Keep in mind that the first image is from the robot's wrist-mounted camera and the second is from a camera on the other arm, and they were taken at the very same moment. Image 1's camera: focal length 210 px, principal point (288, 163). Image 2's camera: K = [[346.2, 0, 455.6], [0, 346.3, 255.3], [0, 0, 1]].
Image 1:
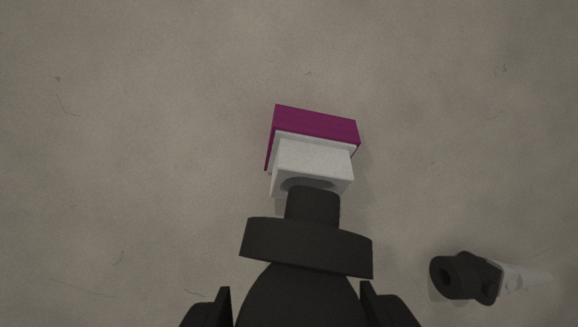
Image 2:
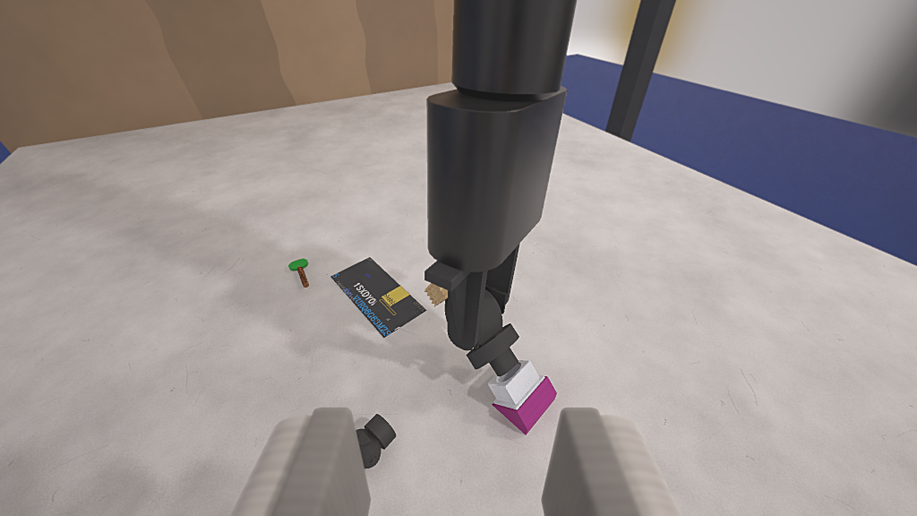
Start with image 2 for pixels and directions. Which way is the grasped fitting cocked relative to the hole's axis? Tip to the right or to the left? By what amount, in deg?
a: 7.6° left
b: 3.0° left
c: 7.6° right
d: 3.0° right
d
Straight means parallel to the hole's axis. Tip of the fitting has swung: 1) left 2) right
2
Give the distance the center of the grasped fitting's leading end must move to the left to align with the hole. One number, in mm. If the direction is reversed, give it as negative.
0.8
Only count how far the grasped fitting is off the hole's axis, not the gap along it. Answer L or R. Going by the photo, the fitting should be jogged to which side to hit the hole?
L
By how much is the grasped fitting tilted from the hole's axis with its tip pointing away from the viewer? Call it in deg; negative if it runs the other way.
-13.2
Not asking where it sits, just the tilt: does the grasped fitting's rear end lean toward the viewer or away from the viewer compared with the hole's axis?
away
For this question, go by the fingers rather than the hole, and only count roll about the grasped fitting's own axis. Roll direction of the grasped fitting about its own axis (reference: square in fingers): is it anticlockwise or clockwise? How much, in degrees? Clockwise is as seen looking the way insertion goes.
12.9° clockwise
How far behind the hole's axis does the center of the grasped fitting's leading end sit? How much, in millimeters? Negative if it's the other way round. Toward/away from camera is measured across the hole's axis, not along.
-3.0
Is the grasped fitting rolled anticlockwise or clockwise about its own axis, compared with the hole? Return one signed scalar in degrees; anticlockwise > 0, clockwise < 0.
-0.6
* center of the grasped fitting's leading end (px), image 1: (314, 193)
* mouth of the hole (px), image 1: (308, 189)
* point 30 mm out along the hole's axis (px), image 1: (311, 295)
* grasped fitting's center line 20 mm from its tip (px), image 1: (306, 263)
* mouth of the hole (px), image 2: (508, 371)
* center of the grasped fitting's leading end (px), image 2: (508, 368)
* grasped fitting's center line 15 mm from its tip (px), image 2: (494, 347)
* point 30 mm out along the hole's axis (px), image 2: (484, 330)
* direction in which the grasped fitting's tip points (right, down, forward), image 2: [0.54, 0.83, -0.13]
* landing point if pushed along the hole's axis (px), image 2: (510, 373)
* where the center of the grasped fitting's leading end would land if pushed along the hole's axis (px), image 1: (313, 185)
